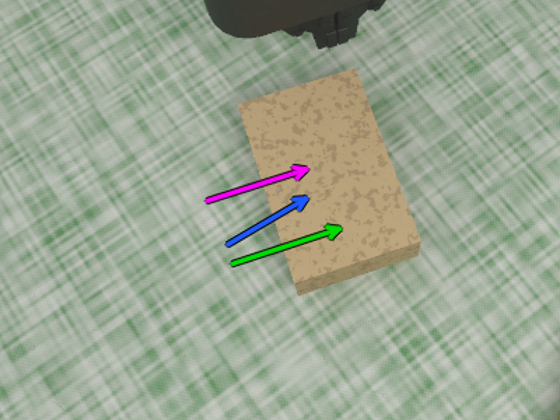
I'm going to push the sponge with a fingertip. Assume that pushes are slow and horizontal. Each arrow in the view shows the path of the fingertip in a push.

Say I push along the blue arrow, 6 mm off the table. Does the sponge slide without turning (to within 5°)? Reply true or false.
true
